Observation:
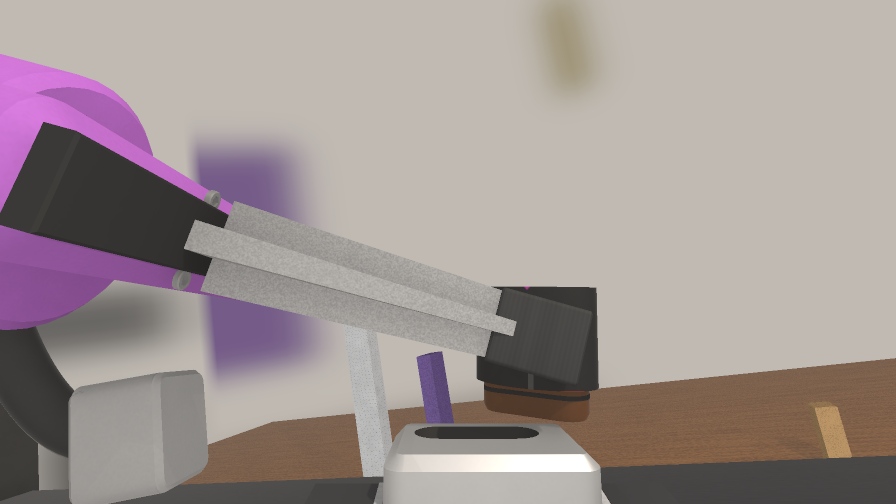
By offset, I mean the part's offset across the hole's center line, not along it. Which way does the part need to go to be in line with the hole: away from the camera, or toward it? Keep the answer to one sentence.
It needs to go toward the camera.
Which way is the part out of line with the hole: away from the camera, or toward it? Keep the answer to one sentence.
It is out of line away from the camera.
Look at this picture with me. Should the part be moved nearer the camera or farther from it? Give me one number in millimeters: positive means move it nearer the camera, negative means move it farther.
+14.2 mm
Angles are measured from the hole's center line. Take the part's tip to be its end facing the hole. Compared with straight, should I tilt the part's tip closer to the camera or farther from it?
Closer to the camera.
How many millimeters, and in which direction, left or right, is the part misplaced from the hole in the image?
14.2 mm, right
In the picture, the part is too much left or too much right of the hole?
Too much right
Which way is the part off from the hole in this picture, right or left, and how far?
Right, 14.2 mm
